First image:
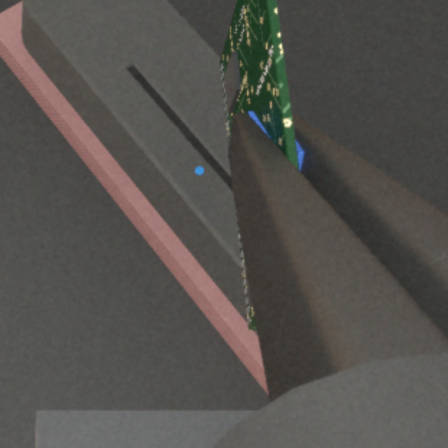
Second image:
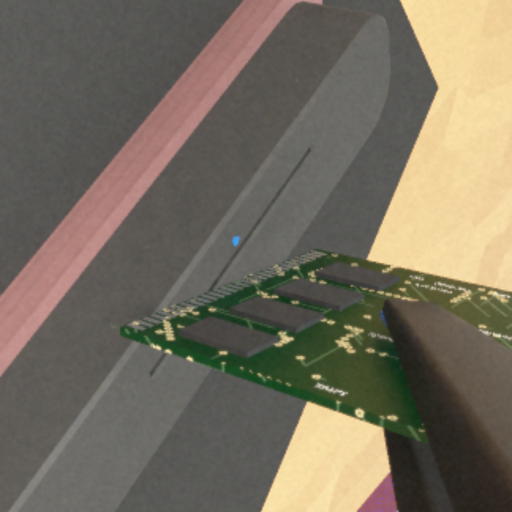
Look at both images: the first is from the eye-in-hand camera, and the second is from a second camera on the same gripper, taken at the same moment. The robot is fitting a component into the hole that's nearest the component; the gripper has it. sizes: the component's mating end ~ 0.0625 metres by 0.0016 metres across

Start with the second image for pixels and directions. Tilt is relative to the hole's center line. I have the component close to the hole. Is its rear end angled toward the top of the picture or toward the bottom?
Top
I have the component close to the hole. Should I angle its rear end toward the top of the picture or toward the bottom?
Bottom
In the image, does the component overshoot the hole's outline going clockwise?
Yes.
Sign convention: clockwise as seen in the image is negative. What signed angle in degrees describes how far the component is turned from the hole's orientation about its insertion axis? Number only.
-34
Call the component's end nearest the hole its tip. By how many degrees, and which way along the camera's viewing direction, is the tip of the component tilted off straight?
9° away from the camera
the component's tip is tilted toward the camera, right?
no
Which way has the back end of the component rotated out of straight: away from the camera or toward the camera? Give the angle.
Toward the camera, 9°
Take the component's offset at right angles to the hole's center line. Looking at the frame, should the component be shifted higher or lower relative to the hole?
Higher
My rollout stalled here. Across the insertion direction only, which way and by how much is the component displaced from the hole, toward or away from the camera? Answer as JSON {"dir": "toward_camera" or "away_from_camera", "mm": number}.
{"dir": "toward_camera", "mm": 6.1}
